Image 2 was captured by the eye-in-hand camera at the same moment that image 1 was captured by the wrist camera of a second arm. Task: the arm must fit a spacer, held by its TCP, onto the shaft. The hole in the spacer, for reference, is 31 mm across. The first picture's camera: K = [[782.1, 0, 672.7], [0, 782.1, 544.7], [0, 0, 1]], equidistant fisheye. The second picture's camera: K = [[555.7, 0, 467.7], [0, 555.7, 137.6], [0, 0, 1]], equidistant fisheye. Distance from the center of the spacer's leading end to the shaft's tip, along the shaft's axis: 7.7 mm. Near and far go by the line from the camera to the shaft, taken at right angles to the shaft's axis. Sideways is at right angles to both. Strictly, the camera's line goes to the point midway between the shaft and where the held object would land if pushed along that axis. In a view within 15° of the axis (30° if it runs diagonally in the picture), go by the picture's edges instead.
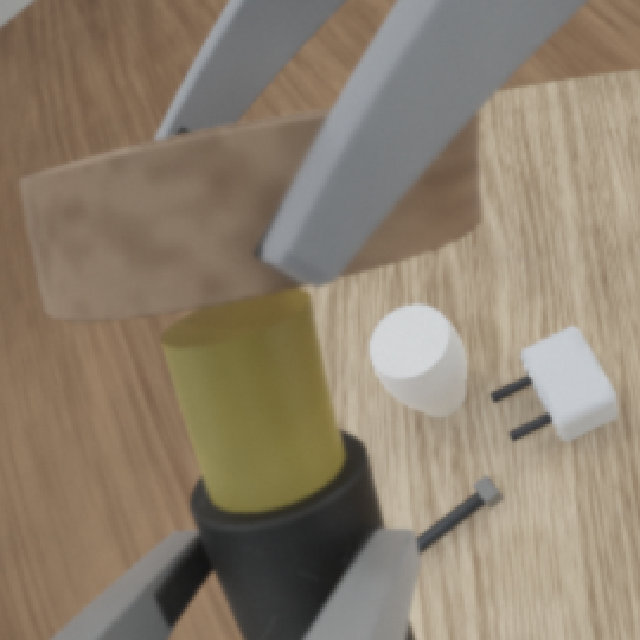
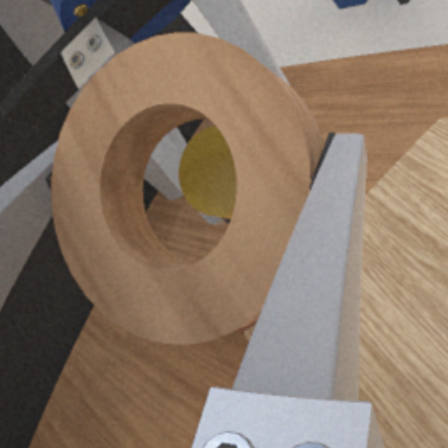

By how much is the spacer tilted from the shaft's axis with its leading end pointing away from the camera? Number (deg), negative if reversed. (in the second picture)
1

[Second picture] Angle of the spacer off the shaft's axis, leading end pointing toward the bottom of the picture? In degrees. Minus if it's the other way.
-3

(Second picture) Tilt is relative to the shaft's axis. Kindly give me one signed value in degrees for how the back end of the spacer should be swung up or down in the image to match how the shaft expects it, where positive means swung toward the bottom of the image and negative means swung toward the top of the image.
-3°

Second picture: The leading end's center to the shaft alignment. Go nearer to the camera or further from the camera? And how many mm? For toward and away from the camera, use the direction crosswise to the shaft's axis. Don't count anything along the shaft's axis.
1.5 mm further

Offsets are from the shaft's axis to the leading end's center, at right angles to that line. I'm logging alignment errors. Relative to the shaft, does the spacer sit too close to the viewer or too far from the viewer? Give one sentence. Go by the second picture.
It sits too close to the viewer.
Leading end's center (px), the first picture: (260, 245)
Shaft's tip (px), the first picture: (235, 315)
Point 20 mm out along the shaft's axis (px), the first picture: (206, 166)
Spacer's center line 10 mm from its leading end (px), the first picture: (251, 171)
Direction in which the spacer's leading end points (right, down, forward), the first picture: [-0.03, 0.83, 0.56]
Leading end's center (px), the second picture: (201, 190)
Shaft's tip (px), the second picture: (217, 170)
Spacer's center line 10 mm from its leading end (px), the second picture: (179, 188)
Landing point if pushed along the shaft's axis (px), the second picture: (217, 194)
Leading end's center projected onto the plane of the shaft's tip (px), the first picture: (271, 301)
